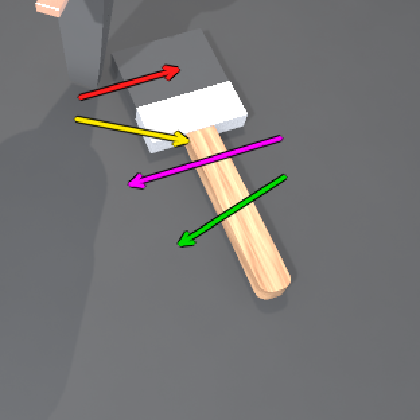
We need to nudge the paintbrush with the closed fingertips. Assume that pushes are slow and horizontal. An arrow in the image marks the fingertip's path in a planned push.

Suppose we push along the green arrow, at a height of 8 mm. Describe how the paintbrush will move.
It slides, and turns clockwise by about 30° (seen from above).

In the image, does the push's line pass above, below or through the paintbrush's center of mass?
Below it

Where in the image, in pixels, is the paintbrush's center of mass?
[195, 127]

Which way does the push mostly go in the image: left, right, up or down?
left

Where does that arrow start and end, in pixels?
From [284, 177] to [180, 243]
